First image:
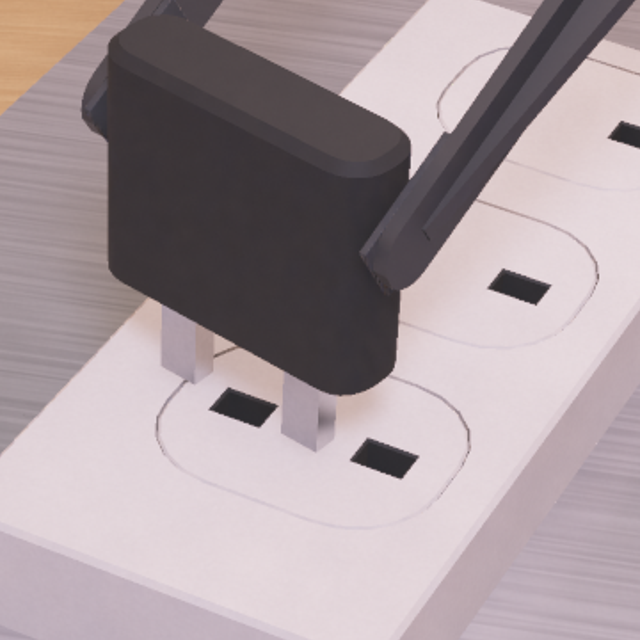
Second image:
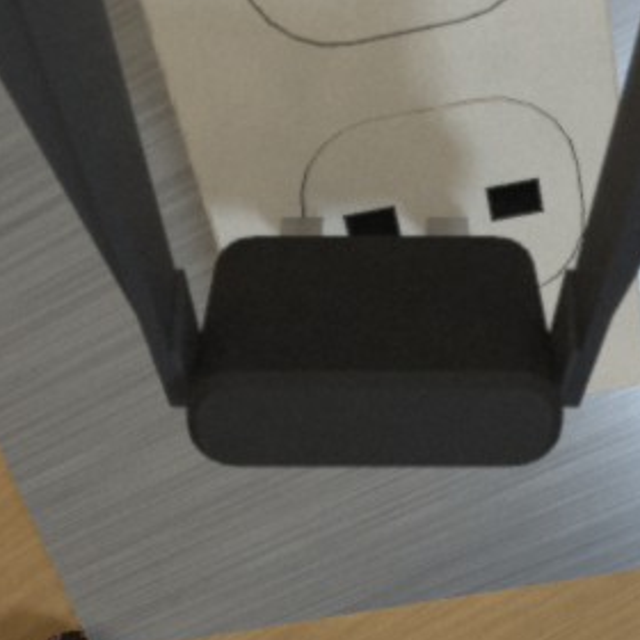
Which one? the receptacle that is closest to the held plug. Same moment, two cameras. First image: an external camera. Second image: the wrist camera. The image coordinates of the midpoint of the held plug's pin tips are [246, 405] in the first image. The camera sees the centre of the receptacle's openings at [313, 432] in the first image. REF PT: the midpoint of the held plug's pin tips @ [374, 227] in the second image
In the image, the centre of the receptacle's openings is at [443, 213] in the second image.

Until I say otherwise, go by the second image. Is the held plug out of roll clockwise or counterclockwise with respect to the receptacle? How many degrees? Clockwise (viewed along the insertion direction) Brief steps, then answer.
Across its tip, its midline runs from [282, 227] to [467, 227]
Matched to the receptacle, that would run from [285, 244] to [466, 209]
So it's rolled about 12° clockwise
=> Clockwise, 12°
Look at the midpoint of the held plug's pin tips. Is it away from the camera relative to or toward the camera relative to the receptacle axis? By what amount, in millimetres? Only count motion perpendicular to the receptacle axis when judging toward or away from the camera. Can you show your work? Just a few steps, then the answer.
The second image: tip at [374, 227], receptacle at [443, 213]
The first image: tip at [246, 405], receptacle at [313, 432]
Let g be the gap along the axis, d the offset away from the second image's camera, and s the offset to the right in the second image
s ≈ -10.5 mm
In the second image it looks 1.0 mm out along the axis: 0.44 g + 0.9 d + 0.05 s = 1.0
In the first image it looks 3.4 mm out along the axis: 0.77 g - 0.53 d - 0.36 s = 3.4
Solving: g = 0.5 mm, d = 1.4 mm
=> Away, 1.4 mm
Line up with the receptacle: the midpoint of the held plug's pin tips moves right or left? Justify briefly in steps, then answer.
Tip at [374, 227], receptacle at [443, 213]
Gap along the axis ≈ 0.5 mm
Pushed straight in, it lands at [374, 226]
Its miss has a component of 68.9 px left
Scale that way ≈ 6.54 px/mm
Offset = 68.9 / 6.54 = 10.5 mm
=> Right
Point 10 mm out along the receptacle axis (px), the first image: [316, 376]
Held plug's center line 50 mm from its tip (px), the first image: [256, 106]
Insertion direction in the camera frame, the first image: [-0.08, 0.75, 0.66]
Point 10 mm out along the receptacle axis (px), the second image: [446, 244]
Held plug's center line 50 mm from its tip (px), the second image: [374, 412]
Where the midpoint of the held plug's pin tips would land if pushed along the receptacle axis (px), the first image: [246, 407]
